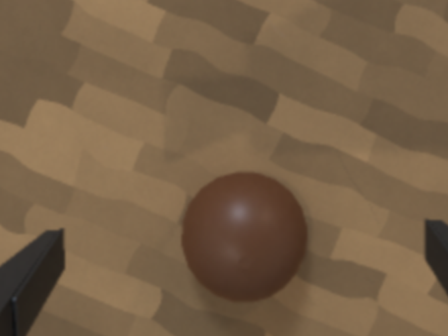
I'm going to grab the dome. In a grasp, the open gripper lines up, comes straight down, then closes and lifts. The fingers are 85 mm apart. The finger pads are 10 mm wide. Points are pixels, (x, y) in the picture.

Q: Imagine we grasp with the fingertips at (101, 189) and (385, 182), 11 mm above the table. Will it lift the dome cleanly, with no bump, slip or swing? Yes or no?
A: No
